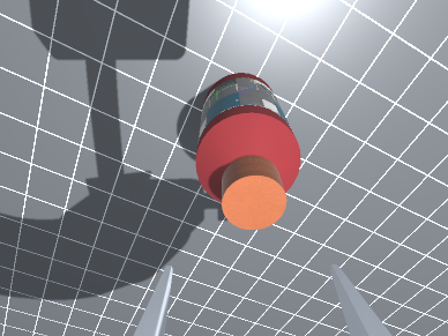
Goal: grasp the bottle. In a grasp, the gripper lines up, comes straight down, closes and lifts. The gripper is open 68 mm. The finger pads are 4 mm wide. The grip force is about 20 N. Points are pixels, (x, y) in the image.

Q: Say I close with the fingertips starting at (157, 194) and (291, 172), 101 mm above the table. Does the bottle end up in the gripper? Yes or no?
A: Yes
